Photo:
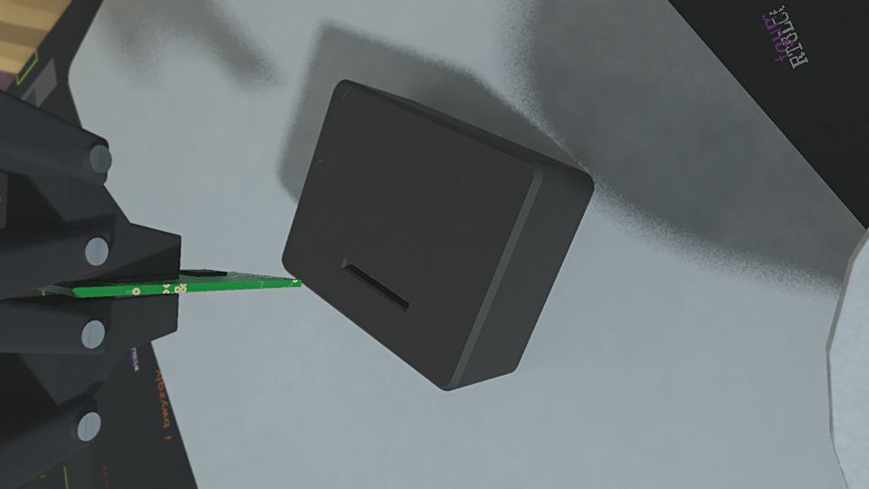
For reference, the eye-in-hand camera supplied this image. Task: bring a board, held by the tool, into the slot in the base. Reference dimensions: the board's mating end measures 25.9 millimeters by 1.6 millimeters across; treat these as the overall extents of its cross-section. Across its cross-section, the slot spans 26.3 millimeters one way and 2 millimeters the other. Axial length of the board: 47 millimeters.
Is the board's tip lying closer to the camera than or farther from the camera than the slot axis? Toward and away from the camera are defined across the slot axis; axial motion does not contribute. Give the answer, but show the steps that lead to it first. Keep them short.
Tip at (265, 278), slot at (374, 284)
Gap along the axis ≈ 34.9 mm
Pushed straight in, it lands at (368, 275)
Its miss has a component of 5.3 px farther from the camera
Scale that way ≈ 2.61 px/mm
Offset = 5.3 / 2.61 = 2.0 mm
Final answer: Farther
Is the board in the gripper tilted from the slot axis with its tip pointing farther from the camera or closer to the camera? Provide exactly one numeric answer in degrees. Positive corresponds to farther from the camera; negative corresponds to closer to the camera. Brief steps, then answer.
Tip at (265, 278)
30 mm back along its center line: (139, 282)
If it were straight, that would be at (139, 282)
The difference has a component of 0.0 px closer to the camera
At about 2.55 px/mm, that's 0.0 / 2.55 = 0.0 mm
Its tail end leans asin(0.0 / 30) = 0° that way
Final answer: 0
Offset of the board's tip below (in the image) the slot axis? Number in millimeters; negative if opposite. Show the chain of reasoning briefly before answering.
Tip at (265, 278), slot at (374, 284)
Gap along the axis ≈ 34.9 mm
Pushed straight in, it lands at (368, 275)
Its miss has a component of 9.3 px up in the image
Scale that way ≈ 3.59 px/mm
Offset = 9.3 / 3.59 = 2.6 mm
Final answer: -2.6
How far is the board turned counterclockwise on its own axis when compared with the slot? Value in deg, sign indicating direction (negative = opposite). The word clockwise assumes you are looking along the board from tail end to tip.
+22
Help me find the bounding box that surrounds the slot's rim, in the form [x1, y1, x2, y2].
[343, 260, 408, 310]
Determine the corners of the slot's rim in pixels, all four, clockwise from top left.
(345, 260), (408, 303), (405, 310), (343, 266)
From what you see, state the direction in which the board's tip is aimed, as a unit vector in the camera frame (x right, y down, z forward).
[0.61, 0.02, 0.79]
